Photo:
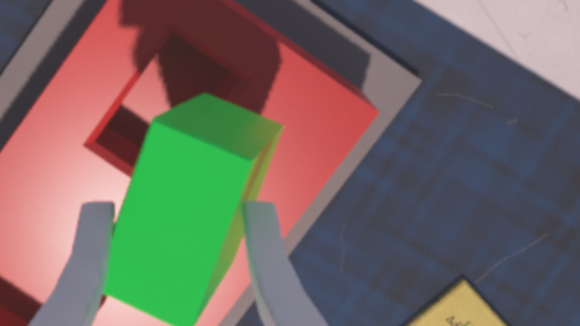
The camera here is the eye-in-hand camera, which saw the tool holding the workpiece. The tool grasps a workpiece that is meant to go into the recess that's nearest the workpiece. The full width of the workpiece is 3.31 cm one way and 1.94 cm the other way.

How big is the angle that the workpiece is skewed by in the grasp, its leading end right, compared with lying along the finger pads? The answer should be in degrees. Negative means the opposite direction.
14

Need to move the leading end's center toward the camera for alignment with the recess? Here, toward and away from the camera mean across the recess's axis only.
yes

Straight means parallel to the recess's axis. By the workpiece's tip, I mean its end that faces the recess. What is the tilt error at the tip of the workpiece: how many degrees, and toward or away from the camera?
10° away from the camera

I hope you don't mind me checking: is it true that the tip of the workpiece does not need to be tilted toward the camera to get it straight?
No

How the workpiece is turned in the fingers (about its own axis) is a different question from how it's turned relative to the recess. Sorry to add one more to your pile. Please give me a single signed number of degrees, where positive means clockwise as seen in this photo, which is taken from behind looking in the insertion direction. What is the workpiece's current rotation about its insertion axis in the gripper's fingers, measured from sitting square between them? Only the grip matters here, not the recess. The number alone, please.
20

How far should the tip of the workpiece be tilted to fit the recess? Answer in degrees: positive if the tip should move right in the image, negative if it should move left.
-13°

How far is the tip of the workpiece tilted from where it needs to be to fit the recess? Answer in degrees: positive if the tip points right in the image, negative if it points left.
+13°

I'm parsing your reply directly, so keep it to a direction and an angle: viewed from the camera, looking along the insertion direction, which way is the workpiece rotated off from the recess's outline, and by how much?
counterclockwise 16°

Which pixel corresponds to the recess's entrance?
[166, 112]

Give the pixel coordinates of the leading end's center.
[219, 175]

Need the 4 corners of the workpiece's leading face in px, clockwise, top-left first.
[206, 95], [281, 125], [233, 257], [160, 224]

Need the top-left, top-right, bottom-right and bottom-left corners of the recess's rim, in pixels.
[172, 33], [240, 80], [160, 189], [93, 143]

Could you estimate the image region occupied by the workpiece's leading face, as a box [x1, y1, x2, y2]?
[160, 95, 281, 257]

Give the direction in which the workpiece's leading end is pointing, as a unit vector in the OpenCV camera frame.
[0.23, 0.03, 0.97]

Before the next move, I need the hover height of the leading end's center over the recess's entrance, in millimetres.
18 mm

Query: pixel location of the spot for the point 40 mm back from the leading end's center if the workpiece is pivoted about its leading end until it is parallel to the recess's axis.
[230, 253]

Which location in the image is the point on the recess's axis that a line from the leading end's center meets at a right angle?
[165, 134]

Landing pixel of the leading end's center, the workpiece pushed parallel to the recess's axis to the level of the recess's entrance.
[216, 150]
